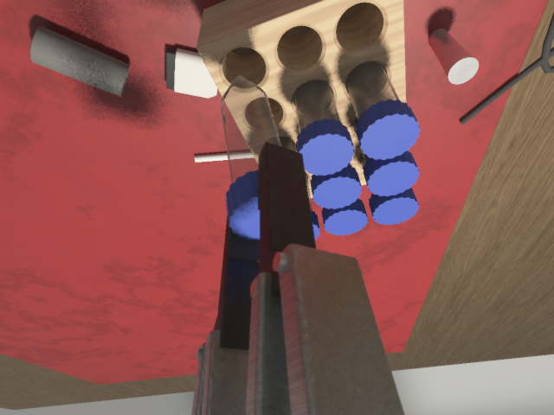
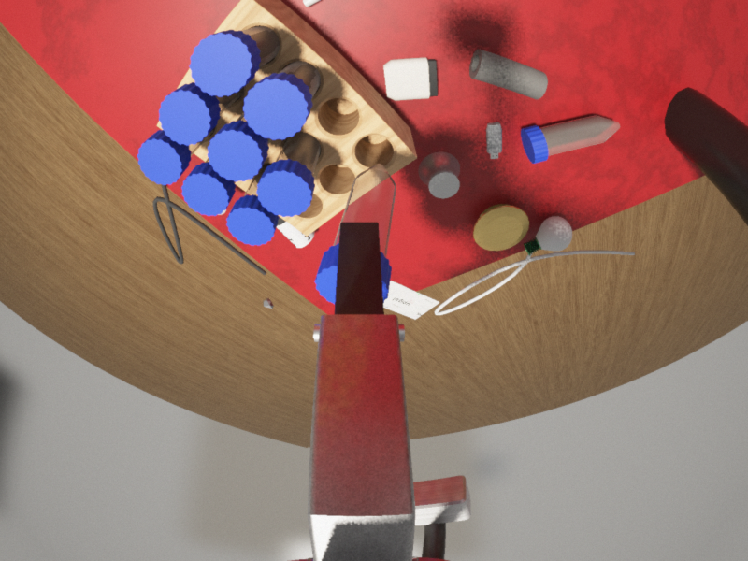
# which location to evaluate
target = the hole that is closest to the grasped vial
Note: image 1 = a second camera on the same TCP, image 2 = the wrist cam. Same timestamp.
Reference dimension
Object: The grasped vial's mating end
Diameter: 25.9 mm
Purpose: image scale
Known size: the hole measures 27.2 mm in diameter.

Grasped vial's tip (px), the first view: (239, 80)
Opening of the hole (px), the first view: (244, 70)
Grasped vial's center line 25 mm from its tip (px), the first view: (245, 107)
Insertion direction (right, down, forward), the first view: [-0.06, -0.78, 0.62]
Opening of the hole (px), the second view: (374, 153)
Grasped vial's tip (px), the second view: (379, 167)
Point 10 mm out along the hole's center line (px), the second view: (374, 160)
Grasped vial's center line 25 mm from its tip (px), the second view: (374, 189)
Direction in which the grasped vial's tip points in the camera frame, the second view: [0.13, -0.78, 0.61]
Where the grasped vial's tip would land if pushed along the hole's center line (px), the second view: (379, 156)
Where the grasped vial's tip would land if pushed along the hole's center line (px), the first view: (240, 65)

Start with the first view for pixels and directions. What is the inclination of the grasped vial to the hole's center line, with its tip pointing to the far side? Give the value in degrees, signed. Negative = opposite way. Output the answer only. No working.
-1

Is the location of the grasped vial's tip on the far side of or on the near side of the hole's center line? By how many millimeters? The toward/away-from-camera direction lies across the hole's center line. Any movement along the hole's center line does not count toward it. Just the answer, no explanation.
3.1 mm to the near side

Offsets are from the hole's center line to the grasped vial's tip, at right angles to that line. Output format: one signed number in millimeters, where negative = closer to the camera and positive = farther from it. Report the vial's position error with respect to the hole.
-3.1

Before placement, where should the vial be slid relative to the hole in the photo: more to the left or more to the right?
It should be slid more to the right.

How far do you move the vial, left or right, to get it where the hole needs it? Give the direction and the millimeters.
2.7 mm right

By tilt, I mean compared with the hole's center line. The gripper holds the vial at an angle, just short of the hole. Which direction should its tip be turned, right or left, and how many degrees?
Right, 7 degrees

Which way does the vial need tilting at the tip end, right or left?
Right

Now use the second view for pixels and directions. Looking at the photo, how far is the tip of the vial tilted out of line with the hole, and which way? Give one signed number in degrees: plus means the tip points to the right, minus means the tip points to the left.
7°

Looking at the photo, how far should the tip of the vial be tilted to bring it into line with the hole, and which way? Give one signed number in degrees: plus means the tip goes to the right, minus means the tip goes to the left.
-7°
